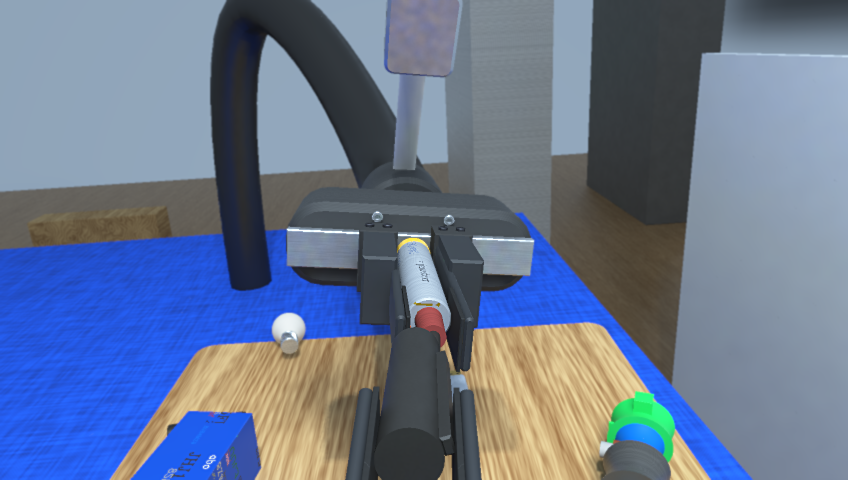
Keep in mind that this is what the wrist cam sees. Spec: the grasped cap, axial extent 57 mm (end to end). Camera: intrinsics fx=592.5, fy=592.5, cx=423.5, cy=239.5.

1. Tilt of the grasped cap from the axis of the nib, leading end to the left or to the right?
Right
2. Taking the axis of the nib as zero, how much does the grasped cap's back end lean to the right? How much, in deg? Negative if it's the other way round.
-5
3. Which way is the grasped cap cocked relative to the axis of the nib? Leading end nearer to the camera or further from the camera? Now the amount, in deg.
4° further
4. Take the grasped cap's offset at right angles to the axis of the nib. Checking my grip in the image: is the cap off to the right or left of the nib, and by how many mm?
Left, 5.8 mm
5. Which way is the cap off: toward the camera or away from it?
Toward the camera, 2.2 mm.
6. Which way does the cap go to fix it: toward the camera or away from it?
Away from the camera, 2.2 mm.
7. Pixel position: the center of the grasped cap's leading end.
(415,349)
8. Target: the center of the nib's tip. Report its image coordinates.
(435,351)
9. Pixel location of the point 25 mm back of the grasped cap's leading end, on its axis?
(413,387)
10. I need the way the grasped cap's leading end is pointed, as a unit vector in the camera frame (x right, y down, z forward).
[0.01, -0.20, 0.98]
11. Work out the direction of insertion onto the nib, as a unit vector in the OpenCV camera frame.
[-0.08, -0.25, 0.96]
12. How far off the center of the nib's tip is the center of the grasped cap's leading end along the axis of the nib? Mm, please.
0.9 mm
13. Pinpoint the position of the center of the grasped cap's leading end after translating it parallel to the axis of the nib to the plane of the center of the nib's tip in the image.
(415,348)
